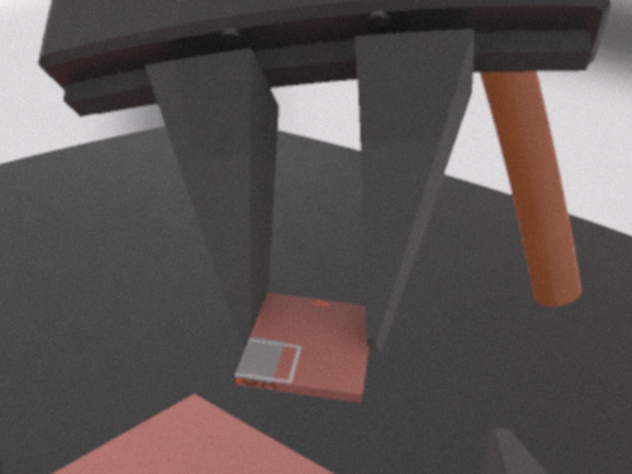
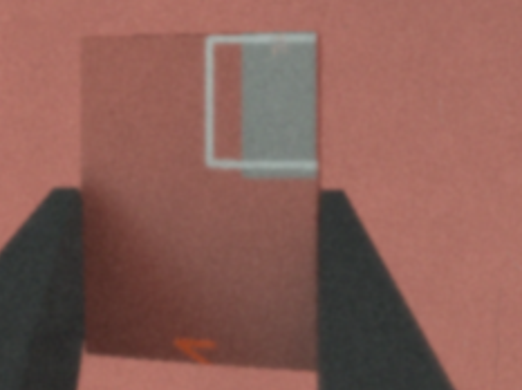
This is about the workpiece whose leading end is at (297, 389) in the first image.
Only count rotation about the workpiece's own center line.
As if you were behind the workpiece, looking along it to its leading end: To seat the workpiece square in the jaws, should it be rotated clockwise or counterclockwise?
Clockwise

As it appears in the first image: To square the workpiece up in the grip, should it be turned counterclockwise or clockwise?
Counterclockwise

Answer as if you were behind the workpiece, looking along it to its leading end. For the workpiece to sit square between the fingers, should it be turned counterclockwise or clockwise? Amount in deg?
Clockwise, 12°

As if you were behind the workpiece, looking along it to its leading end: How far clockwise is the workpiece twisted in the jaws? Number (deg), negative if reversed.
-12
